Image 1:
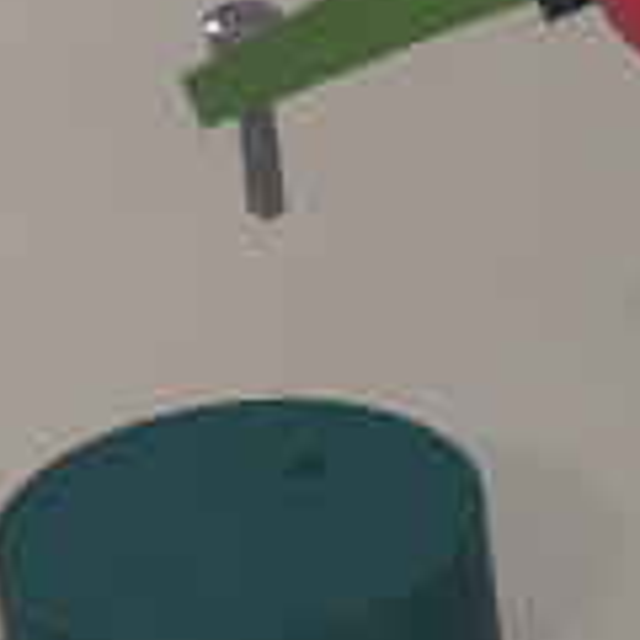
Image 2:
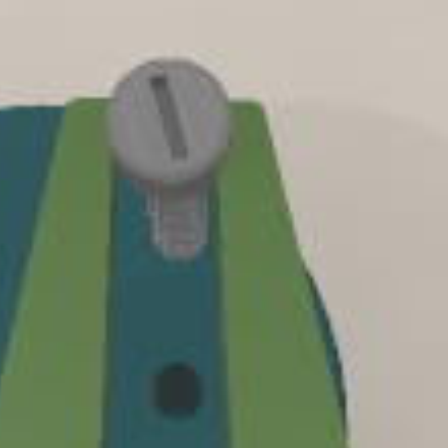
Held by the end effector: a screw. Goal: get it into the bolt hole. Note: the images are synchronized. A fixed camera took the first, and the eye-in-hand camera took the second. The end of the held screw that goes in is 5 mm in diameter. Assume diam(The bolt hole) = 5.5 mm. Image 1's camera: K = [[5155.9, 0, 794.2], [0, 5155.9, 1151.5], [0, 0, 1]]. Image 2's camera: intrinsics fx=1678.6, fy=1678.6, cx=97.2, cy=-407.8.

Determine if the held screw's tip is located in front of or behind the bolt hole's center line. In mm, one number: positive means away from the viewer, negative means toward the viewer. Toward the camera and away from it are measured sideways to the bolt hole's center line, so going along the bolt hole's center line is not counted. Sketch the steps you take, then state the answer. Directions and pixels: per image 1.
Image 1: tip at [266, 211], bolt hole at [314, 466]
Image 2: tip at [180, 231], bolt hole at [177, 391]
Let g be the gap along the axis, d the offset away from image 1's camera, and s the offset to the right in image 1
s ≈ -1.3 mm
In image 1 it looks 32.5 mm out along the axis: 0.88 g + 0.47 d = 32.5
In image 2 it looks 0.7 mm across the axis (right is positive): 0.65 d + 0.76 s = 0.7
Solving: g = 35.5 mm, d = 2.6 mm
Answer: 2.6
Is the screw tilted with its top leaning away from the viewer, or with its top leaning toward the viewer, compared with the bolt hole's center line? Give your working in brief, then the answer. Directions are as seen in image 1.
Tip at [266, 211]
20 mm back along its center line: [250, 68]
If it were straight, that would be at [245, 64]
The difference has a component of 4.4 px toward the viewer
At about 3.3 px/mm, that's 4.4 / 3.3 = 1.3 mm
Its top leans asin(1.3 / 20) = 4° that way, so its tip points away from the viewer
Answer: Toward
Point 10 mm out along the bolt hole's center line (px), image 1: [304, 397]
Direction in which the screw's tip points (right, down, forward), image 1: [0.04, 0.77, 0.64]
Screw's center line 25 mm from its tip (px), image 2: [170, 128]
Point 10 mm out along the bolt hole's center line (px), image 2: [176, 359]
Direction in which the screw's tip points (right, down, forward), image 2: [0.07, 0.61, 0.79]
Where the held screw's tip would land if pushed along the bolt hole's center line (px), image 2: [183, 362]
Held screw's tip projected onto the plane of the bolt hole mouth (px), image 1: [302, 458]
